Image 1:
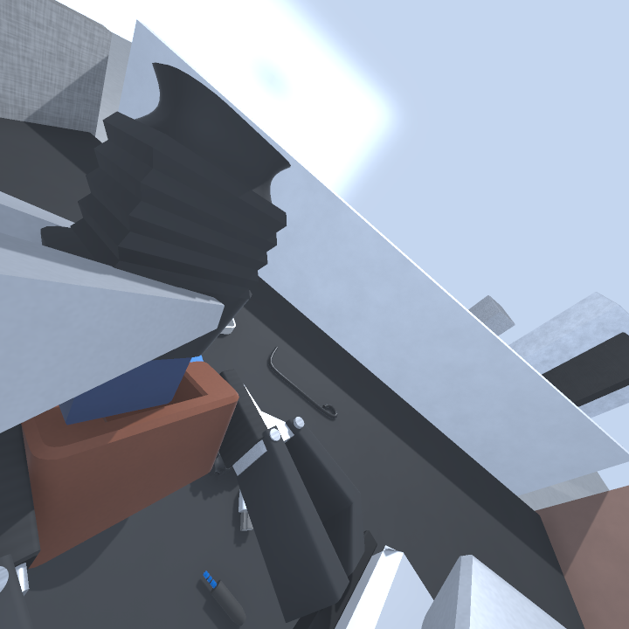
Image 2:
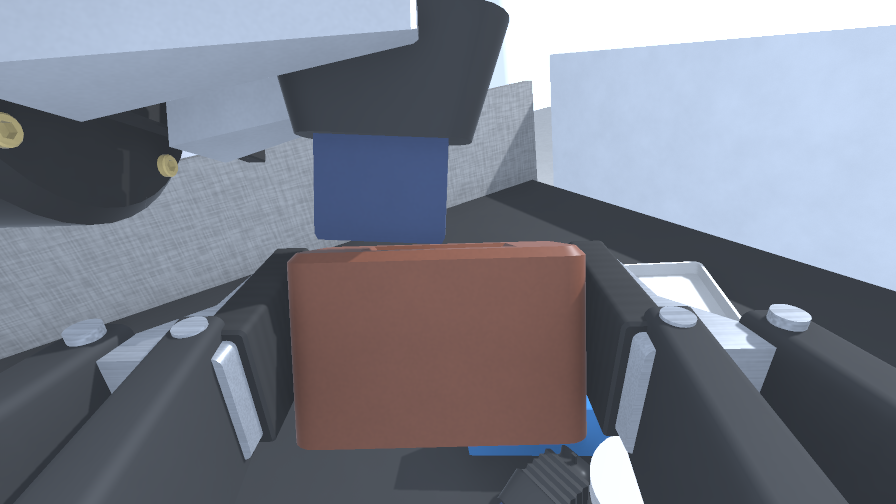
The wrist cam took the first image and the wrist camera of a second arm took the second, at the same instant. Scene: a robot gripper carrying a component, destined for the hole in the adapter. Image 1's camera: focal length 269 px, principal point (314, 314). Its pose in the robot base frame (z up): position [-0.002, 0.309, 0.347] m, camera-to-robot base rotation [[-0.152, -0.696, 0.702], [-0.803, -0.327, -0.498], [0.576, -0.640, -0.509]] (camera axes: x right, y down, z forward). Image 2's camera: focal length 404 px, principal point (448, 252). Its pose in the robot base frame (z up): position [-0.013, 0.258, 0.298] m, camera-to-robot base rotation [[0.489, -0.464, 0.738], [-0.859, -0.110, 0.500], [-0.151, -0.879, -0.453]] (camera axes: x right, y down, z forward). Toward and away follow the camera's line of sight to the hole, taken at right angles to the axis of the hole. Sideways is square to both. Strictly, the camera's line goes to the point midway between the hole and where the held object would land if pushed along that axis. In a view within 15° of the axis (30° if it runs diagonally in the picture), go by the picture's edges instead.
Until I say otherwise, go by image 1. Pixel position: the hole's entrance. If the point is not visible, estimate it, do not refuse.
(152, 391)
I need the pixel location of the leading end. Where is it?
(117, 400)
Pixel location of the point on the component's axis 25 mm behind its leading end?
(150, 320)
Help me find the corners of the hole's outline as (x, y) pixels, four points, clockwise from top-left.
(90, 387), (183, 371), (203, 393), (108, 418)
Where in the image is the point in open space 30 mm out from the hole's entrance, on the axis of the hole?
(178, 301)
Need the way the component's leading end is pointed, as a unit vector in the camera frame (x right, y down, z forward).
[-0.48, 0.85, 0.22]
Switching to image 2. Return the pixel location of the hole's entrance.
(438, 246)
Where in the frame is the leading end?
(384, 238)
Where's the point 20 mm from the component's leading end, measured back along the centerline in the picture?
(385, 132)
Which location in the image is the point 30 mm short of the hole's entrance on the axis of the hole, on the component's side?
(434, 94)
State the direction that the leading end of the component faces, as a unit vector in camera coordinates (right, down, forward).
[-0.04, 0.99, 0.16]
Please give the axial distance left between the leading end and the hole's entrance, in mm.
2 mm
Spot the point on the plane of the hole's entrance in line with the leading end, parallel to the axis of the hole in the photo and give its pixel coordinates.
(384, 248)
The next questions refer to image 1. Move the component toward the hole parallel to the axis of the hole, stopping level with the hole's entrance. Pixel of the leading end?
(116, 406)
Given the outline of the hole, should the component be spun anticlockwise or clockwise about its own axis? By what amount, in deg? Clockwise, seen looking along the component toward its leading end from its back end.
0 degrees
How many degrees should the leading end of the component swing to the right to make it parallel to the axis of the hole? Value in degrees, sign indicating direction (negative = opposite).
6
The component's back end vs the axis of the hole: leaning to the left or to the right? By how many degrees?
Right, 6 degrees
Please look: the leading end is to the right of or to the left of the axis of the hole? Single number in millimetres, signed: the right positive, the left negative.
-8
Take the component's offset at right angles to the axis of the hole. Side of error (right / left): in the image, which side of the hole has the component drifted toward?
Left
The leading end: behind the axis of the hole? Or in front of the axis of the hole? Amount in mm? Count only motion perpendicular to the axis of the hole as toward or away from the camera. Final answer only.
In front, 8 mm
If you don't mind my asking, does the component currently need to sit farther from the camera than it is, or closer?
farther
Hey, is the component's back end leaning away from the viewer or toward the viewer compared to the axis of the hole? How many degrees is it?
Toward, 3 degrees
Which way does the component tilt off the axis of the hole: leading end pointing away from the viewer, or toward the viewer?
Away
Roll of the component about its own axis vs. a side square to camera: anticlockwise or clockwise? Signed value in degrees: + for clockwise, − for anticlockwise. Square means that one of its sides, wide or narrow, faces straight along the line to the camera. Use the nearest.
-31
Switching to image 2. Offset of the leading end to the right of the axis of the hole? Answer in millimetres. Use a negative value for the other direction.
-11
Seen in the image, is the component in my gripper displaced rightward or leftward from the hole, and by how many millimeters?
Leftward, 11 mm
